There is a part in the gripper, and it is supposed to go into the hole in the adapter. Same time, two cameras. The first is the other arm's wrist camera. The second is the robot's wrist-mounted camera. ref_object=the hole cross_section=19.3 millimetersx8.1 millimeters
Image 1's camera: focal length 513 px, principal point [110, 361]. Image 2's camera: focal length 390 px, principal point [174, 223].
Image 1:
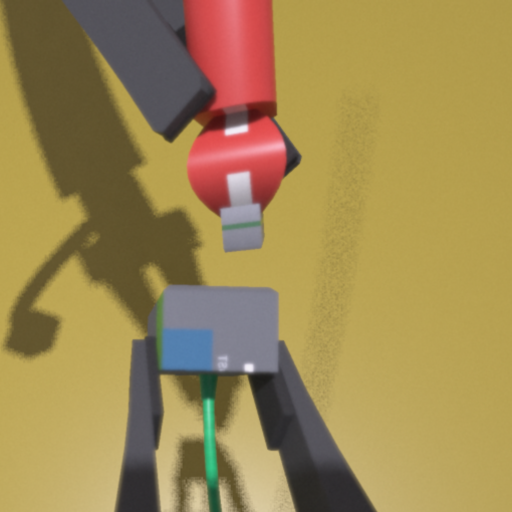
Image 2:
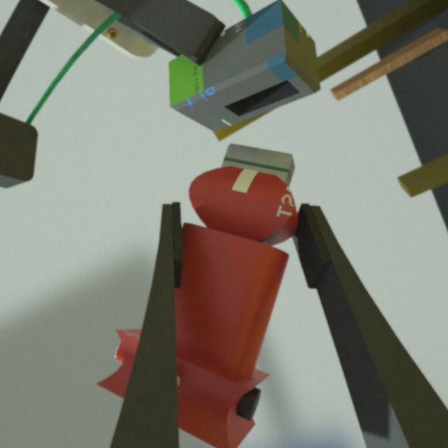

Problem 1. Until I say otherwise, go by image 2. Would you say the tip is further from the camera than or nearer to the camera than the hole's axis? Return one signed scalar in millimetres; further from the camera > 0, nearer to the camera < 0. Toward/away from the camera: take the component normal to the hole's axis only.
8
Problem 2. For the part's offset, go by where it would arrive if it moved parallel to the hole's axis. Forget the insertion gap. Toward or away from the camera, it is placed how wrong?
Too far away from the camera
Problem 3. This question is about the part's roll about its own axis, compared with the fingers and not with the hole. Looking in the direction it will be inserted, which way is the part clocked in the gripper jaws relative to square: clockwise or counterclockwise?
Counterclockwise
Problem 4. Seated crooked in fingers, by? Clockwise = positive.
-25°
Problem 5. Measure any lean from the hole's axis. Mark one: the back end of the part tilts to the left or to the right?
left
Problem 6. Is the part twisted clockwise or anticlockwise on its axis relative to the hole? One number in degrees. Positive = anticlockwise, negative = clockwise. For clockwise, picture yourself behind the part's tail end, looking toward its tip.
-19
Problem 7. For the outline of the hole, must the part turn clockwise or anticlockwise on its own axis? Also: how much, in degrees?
anticlockwise, 19°
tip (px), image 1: [245, 246]
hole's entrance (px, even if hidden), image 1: [209, 304]
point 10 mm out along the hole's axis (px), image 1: [210, 261]
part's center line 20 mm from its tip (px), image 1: [239, 150]
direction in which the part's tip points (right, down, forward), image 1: [0.14, 0.95, 0.27]
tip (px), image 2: [262, 153]
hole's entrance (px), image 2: [261, 99]
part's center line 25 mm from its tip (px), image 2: [236, 234]
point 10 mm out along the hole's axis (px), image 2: [263, 132]
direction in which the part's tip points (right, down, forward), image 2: [0.33, -0.94, 0.12]
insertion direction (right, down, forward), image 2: [-0.03, -0.98, 0.22]
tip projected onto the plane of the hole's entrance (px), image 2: [259, 114]
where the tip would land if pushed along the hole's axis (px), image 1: [244, 302]
